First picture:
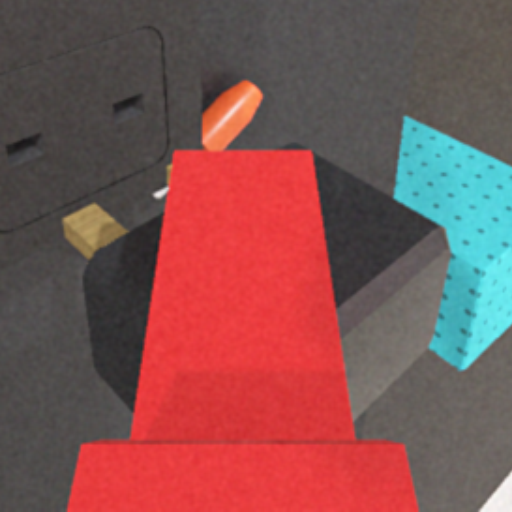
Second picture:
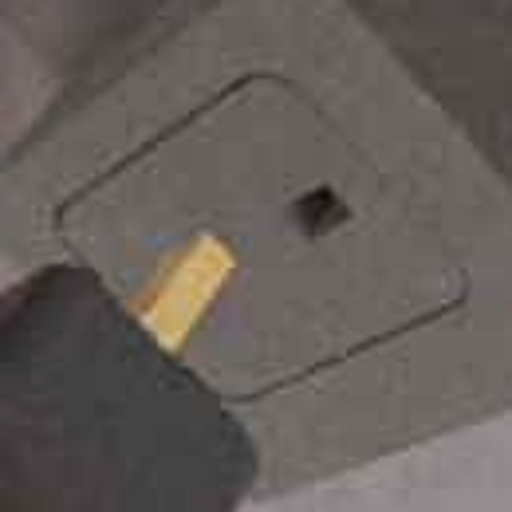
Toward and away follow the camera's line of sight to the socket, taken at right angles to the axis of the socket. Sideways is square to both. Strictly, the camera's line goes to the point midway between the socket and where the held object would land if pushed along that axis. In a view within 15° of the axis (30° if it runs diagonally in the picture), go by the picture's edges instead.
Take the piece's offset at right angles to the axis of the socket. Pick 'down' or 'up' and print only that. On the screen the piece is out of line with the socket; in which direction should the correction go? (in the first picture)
up

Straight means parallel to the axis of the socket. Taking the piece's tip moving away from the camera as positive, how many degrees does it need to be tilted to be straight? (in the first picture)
2°

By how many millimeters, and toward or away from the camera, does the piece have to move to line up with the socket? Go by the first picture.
6.7 mm toward the camera.
